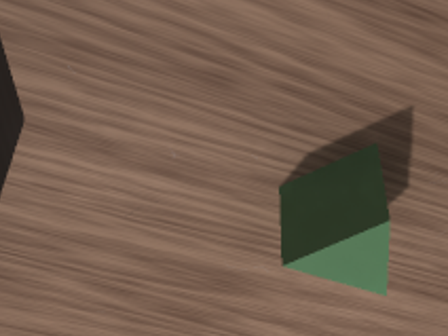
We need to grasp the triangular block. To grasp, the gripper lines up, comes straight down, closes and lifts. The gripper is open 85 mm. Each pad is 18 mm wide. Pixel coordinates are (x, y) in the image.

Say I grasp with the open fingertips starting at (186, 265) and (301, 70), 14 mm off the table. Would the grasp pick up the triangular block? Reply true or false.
false
